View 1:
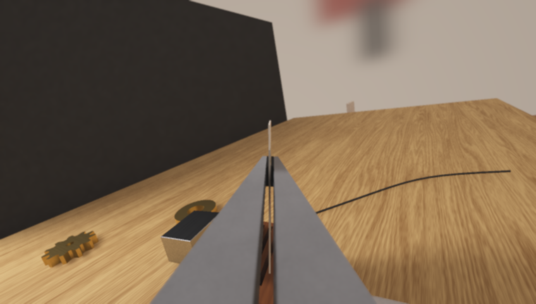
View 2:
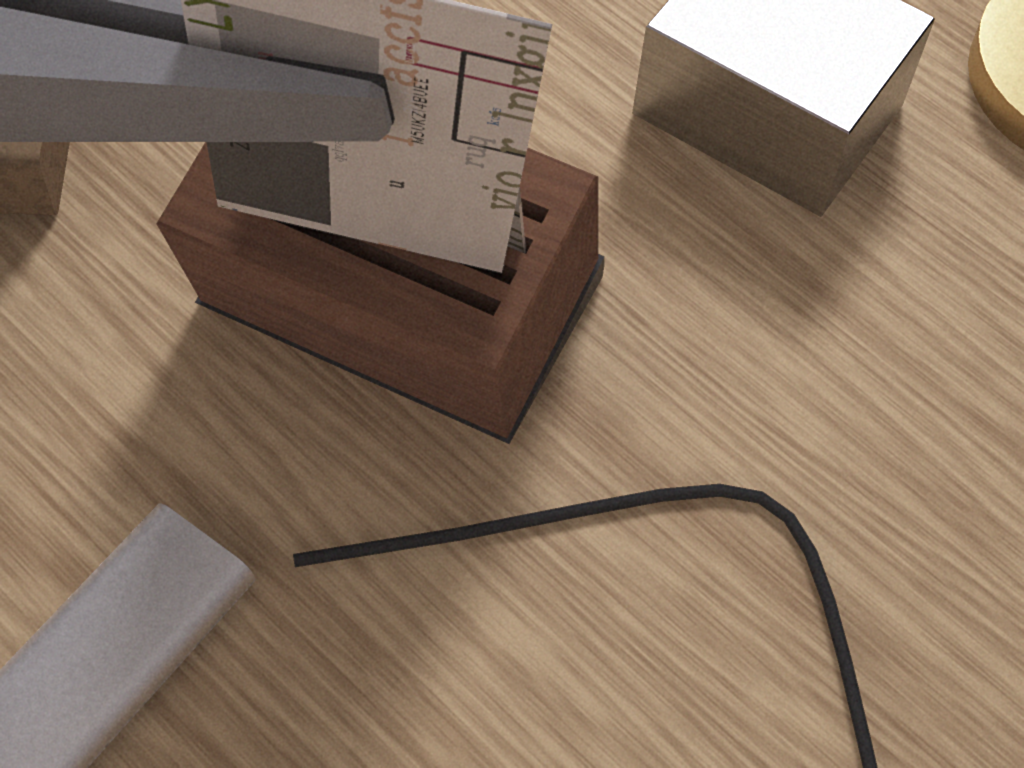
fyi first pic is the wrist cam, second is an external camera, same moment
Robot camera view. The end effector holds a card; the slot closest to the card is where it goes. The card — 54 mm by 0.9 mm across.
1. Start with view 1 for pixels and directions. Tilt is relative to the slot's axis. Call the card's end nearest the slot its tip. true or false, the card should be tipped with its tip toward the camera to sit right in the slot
false
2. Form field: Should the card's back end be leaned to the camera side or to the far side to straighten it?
The back end should be leaned 8° to the camera side.
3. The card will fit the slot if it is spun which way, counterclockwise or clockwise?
clockwise
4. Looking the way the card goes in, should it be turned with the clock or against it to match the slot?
With it
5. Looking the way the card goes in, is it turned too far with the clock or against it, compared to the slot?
Against it
